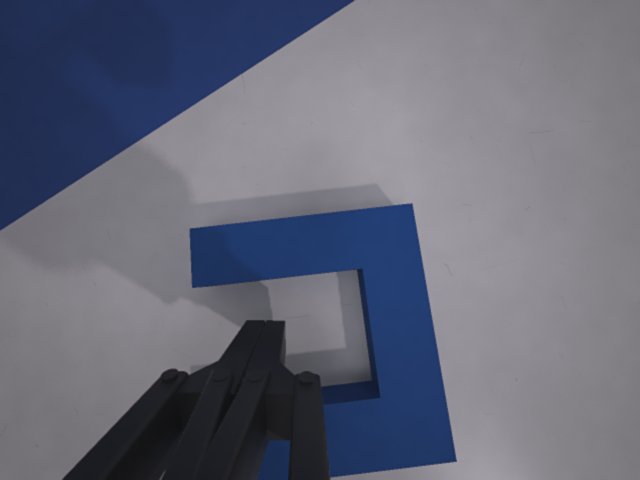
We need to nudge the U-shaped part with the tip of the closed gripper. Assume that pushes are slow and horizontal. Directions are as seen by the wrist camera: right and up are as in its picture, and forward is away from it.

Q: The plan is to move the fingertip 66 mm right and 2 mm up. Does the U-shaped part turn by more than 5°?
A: No.

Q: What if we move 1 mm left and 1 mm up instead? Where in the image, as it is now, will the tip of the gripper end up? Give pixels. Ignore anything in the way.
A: (265, 333)

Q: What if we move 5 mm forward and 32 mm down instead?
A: (268, 401)

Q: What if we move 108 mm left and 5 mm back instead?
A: (7, 341)
